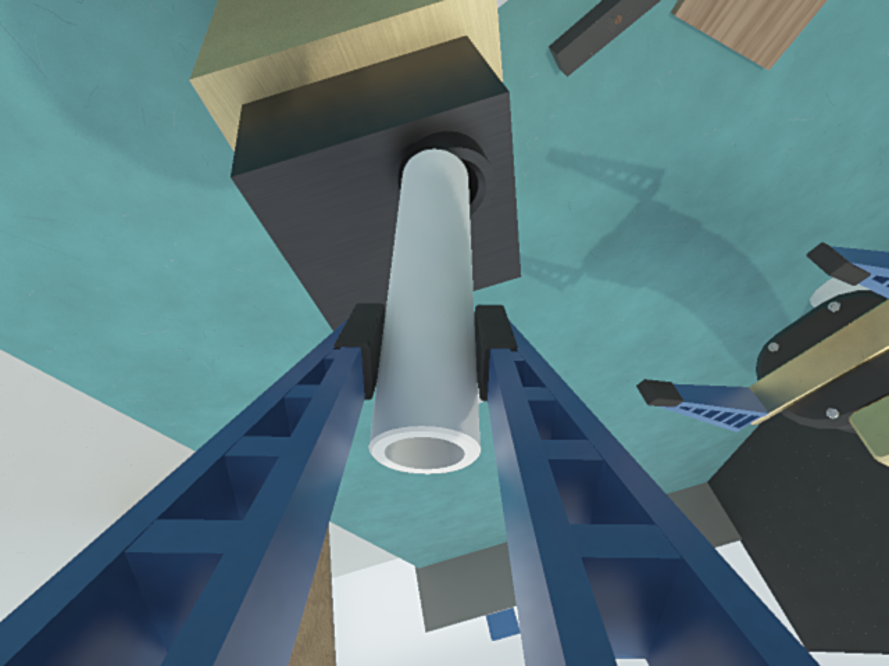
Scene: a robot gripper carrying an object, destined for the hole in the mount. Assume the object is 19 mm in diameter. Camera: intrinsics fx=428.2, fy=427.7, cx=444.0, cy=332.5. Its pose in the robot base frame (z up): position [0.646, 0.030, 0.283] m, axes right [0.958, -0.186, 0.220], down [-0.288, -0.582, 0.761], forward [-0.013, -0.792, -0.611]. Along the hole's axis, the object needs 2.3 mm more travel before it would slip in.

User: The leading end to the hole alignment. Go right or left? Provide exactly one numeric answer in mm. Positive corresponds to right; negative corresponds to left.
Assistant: +2.7
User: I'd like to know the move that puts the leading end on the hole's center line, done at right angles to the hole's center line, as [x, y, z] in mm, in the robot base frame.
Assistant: [3.7, -7.4, 0.0]
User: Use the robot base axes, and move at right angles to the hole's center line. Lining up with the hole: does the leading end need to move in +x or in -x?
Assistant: +x
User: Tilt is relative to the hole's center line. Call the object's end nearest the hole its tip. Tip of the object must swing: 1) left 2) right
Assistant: 1
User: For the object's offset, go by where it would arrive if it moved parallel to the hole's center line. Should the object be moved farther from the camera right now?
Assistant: Yes
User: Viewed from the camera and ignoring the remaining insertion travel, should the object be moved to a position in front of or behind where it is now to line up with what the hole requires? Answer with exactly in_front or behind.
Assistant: behind
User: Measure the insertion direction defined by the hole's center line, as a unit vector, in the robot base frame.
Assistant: [0.00, 0.00, -1.00]
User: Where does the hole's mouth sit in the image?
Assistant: (450,193)
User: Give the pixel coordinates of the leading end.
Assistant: (435,180)
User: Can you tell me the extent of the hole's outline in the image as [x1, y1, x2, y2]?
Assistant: [419, 164, 480, 219]
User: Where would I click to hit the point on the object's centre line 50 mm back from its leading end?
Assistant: (430,308)
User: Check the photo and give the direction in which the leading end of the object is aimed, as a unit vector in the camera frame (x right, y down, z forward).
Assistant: [0.01, -0.78, 0.62]
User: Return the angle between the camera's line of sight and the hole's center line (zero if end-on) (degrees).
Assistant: 36°
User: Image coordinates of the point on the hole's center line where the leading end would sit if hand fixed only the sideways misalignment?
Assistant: (451,197)
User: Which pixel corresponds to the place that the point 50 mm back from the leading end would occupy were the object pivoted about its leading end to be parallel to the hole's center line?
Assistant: (482,303)
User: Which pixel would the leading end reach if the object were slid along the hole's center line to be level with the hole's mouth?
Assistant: (433,176)
